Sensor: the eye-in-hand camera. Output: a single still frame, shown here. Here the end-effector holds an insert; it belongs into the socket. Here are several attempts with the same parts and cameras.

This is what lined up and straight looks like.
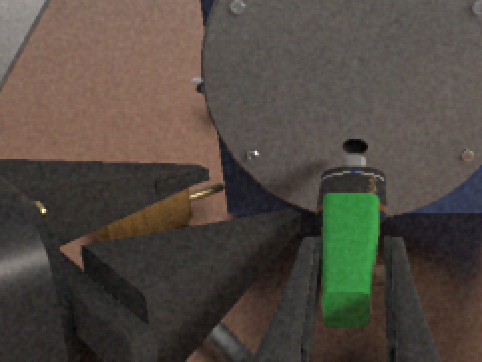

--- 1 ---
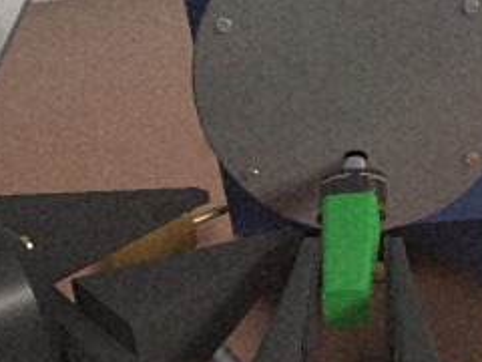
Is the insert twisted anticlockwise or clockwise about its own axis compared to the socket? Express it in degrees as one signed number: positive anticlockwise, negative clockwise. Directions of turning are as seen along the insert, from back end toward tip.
0.0

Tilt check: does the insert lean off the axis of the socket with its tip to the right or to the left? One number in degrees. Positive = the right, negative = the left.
0.0

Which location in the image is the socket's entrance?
[355, 158]

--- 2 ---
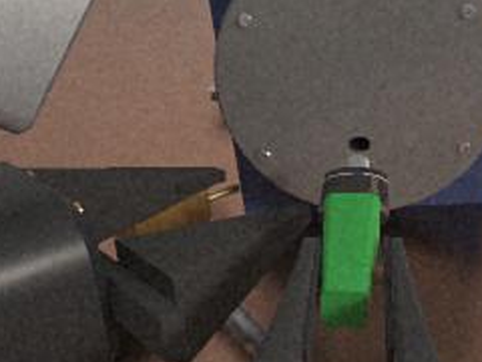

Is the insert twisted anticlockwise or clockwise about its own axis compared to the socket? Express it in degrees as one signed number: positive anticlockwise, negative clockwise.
-2.8

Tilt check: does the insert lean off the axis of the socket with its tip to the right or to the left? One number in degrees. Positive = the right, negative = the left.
0.7

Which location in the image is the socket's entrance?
[359, 144]

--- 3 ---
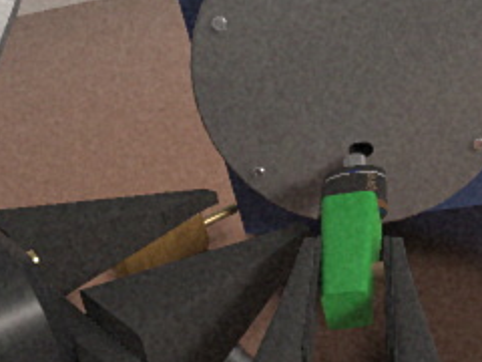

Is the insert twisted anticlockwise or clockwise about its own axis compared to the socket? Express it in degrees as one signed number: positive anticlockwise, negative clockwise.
0.6

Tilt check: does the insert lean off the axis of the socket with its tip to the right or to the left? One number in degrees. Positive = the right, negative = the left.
0.0

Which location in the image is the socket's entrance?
[360, 150]

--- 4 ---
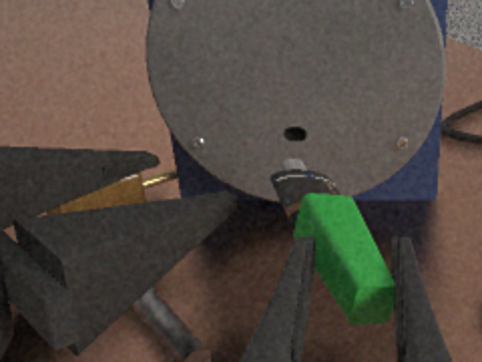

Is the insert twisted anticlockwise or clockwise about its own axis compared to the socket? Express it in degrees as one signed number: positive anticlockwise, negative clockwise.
-15.2

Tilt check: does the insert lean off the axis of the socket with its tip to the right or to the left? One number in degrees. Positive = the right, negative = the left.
-19.2

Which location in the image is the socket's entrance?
[295, 134]

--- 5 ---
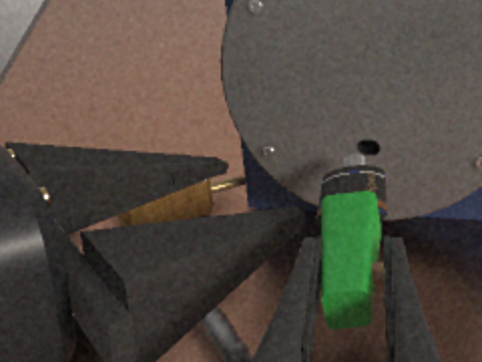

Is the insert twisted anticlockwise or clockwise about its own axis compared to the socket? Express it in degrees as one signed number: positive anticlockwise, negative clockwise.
7.0

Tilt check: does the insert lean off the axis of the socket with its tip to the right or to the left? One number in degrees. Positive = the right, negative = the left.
-6.2

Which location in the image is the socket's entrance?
[368, 147]

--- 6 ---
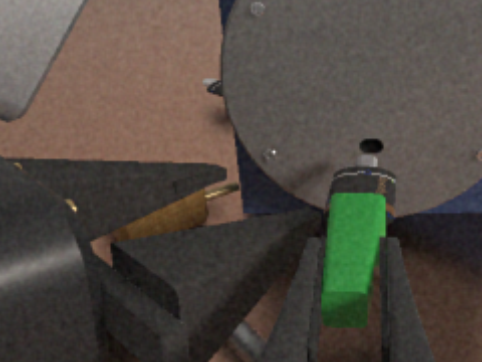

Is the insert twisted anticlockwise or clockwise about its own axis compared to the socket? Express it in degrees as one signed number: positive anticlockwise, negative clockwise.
0.0

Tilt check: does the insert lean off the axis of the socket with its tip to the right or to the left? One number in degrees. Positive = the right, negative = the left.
3.5

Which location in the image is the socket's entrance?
[371, 146]

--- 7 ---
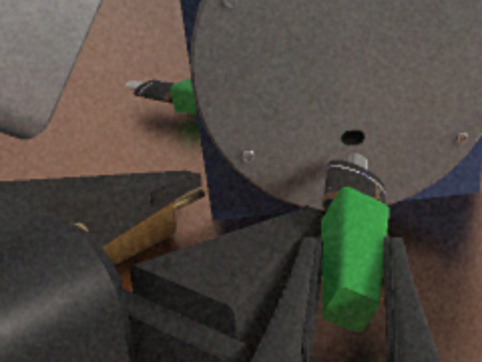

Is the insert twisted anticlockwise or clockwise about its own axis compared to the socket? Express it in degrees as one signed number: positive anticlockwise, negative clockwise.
-29.0

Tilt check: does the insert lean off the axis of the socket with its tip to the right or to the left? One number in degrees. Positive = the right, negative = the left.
10.5

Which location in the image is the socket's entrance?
[352, 138]
